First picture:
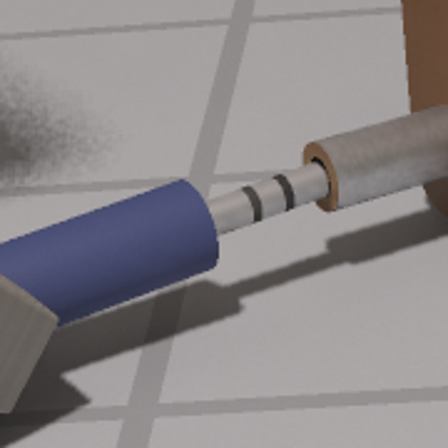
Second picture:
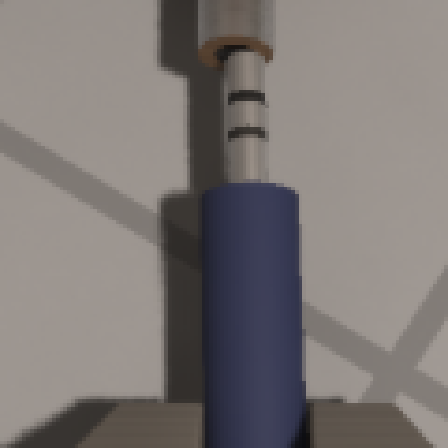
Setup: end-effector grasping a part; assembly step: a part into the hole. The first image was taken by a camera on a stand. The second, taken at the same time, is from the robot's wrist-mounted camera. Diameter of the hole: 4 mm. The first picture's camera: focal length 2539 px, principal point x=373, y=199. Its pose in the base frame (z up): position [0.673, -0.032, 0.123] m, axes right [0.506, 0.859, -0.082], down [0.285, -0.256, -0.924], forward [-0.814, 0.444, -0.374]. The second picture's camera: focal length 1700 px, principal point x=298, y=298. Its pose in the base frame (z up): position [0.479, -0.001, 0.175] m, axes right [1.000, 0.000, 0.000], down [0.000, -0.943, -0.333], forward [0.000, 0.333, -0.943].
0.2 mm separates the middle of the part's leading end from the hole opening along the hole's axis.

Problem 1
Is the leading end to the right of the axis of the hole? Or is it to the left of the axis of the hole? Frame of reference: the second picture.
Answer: Right
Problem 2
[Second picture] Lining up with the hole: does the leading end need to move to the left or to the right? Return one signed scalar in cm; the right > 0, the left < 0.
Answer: -0.09
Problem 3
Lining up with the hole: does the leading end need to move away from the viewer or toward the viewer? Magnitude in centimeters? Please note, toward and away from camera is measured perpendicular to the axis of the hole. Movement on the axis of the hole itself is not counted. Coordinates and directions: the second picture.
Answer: 0.03 cm away
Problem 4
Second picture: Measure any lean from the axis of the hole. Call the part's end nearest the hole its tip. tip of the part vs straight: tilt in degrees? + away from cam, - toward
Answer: -3°
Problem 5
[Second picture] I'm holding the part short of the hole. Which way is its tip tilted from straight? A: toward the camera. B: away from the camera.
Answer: A
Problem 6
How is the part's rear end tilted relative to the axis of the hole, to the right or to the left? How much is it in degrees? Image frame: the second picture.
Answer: 2° right
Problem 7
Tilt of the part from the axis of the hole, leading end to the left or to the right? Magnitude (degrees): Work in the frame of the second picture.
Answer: 2° left
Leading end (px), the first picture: x=323, y=178
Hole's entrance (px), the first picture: x=320, y=177
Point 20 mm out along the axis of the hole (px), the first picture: x=131, y=232
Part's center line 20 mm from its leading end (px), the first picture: x=137, y=245
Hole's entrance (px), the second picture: x=235, y=54
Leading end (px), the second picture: x=245, y=55
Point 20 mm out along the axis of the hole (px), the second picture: x=232, y=258
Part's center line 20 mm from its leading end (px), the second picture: x=250, y=263
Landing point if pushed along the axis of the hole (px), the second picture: x=245, y=53
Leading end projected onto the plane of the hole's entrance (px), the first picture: x=325, y=177
